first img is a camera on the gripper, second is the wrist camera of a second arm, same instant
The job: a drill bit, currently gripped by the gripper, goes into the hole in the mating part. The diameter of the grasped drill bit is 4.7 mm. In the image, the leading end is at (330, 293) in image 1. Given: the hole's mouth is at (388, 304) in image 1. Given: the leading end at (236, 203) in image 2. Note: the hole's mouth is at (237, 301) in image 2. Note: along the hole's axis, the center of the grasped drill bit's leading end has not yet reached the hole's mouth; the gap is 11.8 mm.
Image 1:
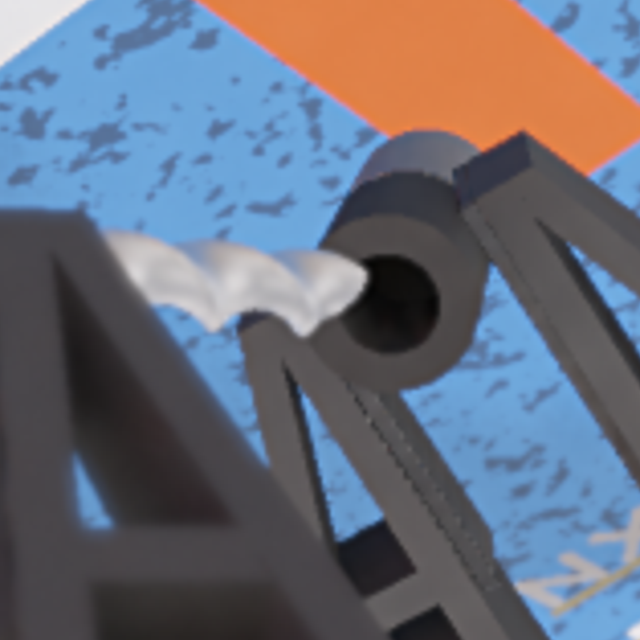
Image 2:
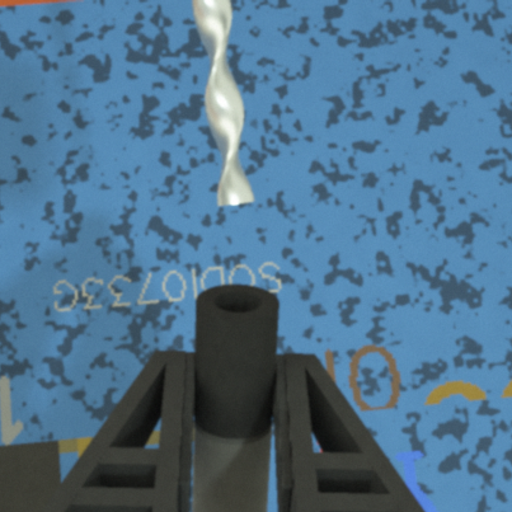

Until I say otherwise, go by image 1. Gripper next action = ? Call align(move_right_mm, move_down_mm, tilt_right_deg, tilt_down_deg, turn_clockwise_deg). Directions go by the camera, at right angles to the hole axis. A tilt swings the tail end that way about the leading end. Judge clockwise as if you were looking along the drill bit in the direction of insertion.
align(2.4, 2.7, 17, 11, 0)

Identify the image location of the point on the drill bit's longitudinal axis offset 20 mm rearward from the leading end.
(175, 282)

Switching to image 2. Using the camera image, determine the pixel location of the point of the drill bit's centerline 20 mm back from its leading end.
(215, 39)

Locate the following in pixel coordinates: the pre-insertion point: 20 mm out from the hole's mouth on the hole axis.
(243, 148)

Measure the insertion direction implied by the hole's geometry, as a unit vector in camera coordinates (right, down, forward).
[-0.02, 0.90, 0.44]

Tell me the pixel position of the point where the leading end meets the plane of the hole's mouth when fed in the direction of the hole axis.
(233, 289)

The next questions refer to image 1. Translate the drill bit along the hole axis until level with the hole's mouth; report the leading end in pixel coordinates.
(349, 256)

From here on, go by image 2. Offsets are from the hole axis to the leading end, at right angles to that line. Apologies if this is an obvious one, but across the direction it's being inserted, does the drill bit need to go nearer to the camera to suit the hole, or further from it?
nearer

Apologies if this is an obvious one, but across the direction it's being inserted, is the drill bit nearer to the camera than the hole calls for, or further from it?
further
